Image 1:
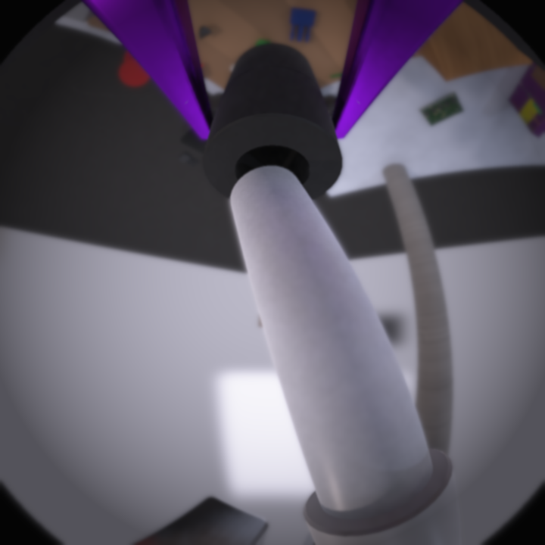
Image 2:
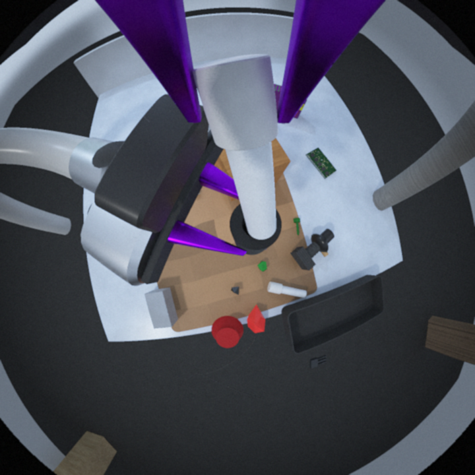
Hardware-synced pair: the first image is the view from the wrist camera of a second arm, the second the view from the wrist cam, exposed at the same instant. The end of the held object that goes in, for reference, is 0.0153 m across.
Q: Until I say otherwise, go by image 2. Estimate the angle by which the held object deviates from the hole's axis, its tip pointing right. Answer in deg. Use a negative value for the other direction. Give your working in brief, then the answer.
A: Tip at (261, 228)
50 mm back along its center line: (248, 147)
If it were straight, that would be at (278, 193)
The difference has a component of 26.0 px left
At about 3.28 px/mm, that's 26.0 / 3.28 = 7.9 mm
Its rear end leans asin(7.9 / 50) = 9° that way, so its tip points right
=> +9

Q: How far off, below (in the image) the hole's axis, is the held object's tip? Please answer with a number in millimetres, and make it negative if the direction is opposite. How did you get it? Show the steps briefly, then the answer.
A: Tip at (261, 228), hole at (255, 223)
Gap along the axis ≈ 2.6 mm
Pushed straight in, it lands at (261, 229)
Its miss has a component of 5.8 px down in the image
Scale that way ≈ 1.77 px/mm
Offset = 5.8 / 1.77 = 3.3 mm
=> +3.3

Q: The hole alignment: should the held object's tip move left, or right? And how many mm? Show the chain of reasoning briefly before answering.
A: Tip at (261, 228), hole at (255, 223)
Gap along the axis ≈ 2.6 mm
Pushed straight in, it lands at (261, 229)
Its miss has a component of 5.5 px right
Scale that way ≈ 1.8 px/mm
Offset = 5.5 / 1.8 = 3.1 mm
=> Left, 3.1 mm

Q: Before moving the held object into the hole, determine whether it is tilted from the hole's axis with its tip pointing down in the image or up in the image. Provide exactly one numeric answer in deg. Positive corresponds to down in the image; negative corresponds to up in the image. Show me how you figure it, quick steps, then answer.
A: Tip at (261, 228)
50 mm back along its center line: (248, 147)
If it were straight, that would be at (278, 193)
The difference has a component of 52.4 px up in the image
At about 2.81 px/mm, that's 52.4 / 2.81 = 18.6 mm
Its rear end leans asin(18.6 / 50) = 22° that way, so its tip points down in the image
=> +22
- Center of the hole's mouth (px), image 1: (272, 172)
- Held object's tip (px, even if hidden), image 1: (264, 193)
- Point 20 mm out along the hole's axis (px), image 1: (272, 264)
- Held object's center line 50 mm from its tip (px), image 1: (367, 456)
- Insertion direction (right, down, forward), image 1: [0.00, -0.97, 0.26]
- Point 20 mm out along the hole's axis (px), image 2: (258, 213)
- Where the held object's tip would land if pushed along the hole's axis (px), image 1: (264, 184)

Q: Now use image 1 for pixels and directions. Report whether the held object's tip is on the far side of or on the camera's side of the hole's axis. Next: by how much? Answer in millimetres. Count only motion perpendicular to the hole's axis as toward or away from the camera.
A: Far side, 4.1 mm

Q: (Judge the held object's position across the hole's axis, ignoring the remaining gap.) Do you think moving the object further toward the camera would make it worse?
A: No
